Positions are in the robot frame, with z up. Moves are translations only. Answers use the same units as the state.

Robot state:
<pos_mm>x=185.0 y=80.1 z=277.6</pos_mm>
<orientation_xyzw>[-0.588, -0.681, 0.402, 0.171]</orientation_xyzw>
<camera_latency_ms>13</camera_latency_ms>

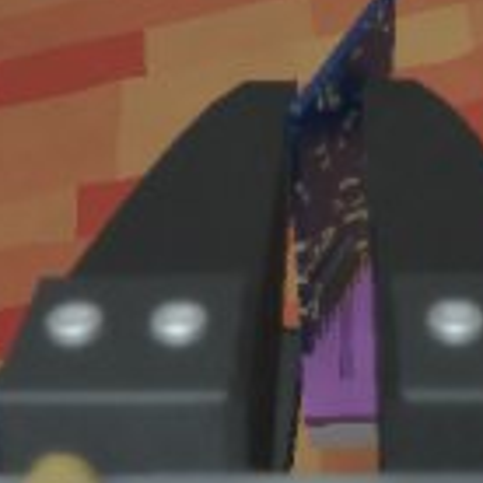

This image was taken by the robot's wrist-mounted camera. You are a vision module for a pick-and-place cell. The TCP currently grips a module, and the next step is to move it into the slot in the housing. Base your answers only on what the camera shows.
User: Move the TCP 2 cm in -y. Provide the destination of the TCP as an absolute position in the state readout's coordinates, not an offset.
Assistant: x=185.0 y=60.1 z=277.6
